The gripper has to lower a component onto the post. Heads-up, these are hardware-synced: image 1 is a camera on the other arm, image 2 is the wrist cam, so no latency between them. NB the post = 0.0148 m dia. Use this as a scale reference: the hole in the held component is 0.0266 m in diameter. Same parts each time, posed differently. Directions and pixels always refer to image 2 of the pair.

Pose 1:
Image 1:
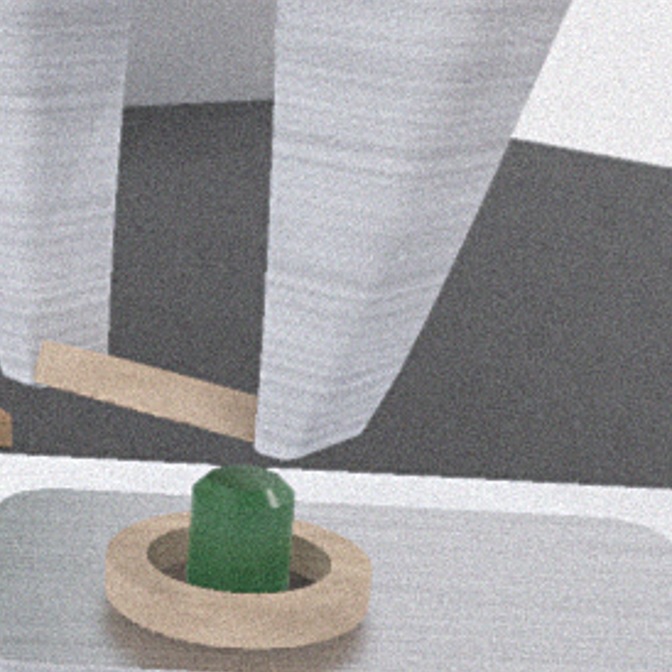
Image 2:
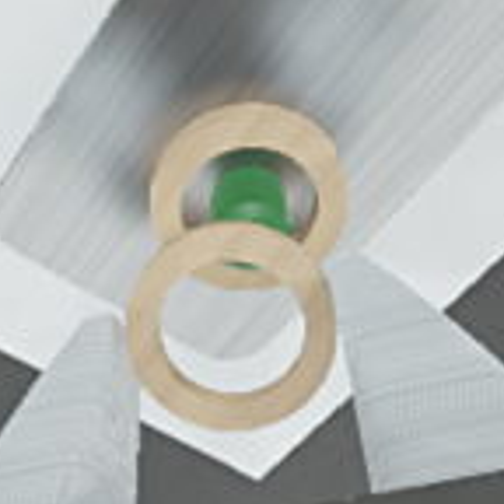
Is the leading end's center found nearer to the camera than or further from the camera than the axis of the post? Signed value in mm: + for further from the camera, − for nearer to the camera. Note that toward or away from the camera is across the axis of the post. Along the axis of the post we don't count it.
11.0
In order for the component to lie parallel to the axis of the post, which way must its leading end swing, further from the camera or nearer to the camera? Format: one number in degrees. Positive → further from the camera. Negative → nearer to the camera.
-20.4
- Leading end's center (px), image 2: (231, 324)
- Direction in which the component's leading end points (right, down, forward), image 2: [0.13, -0.35, 0.93]
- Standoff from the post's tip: 9.3 mm

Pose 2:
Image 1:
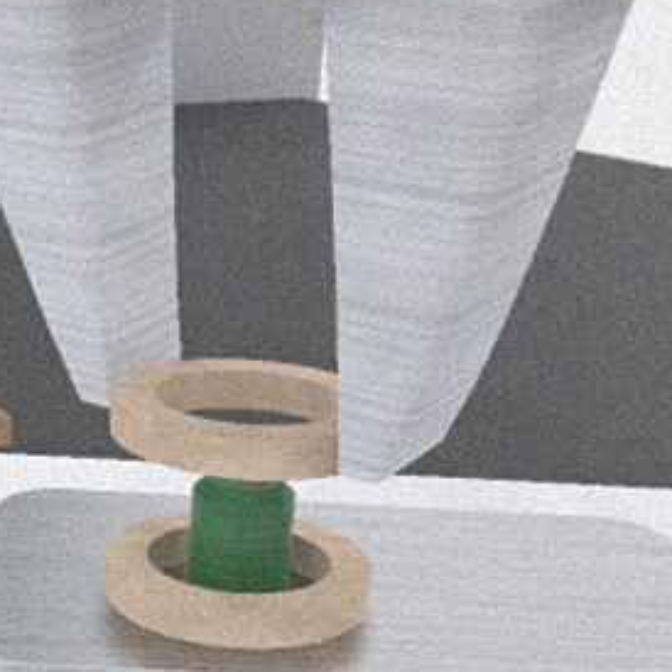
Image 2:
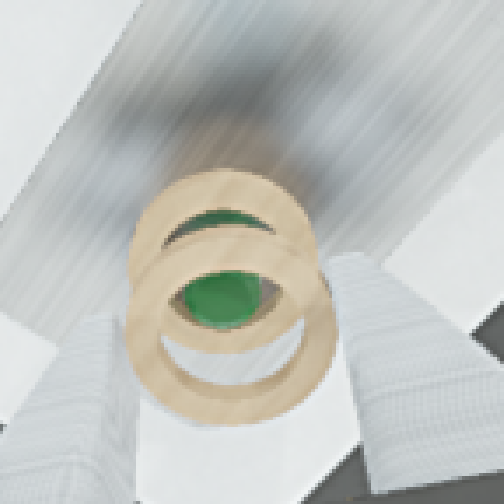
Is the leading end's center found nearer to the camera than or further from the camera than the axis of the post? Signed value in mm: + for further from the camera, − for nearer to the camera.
1.4
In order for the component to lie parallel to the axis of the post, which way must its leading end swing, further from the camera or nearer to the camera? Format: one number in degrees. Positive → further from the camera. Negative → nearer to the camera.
-0.3
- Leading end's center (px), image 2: (231, 322)
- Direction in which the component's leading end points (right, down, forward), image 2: [0.06, -0.52, 0.85]
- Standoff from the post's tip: 6.8 mm

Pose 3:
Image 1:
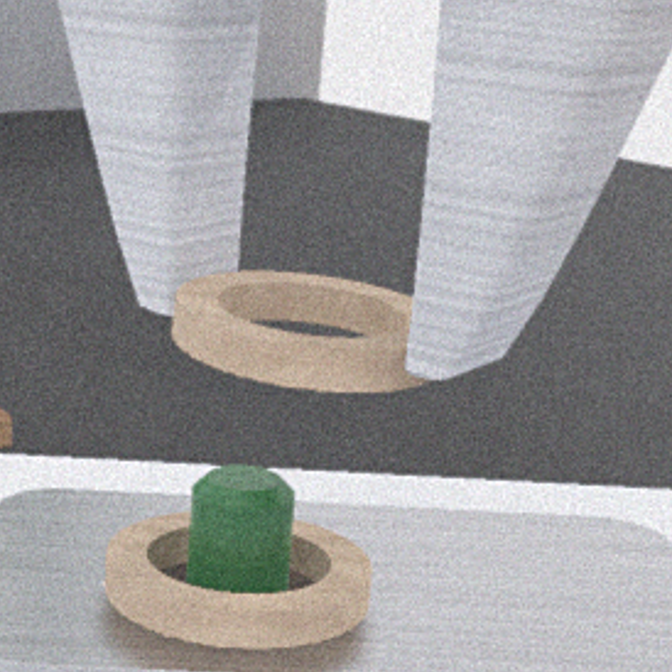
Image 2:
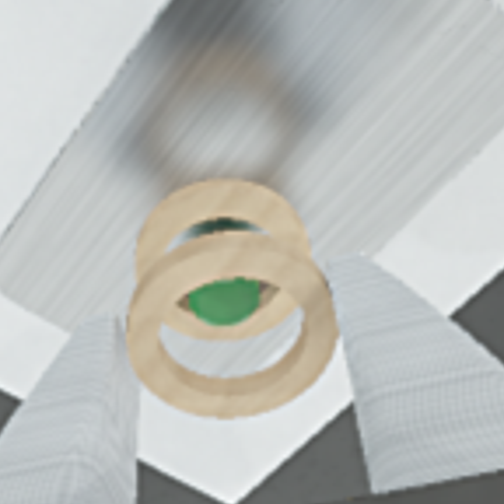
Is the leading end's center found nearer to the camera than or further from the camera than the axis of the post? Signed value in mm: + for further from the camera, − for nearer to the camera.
-9.2
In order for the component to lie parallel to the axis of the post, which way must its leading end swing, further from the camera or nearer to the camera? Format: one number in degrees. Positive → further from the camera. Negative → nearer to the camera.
-0.8
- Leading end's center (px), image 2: (230, 321)
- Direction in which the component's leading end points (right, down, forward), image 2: [-0.04, -0.63, 0.77]
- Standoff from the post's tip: 17.8 mm
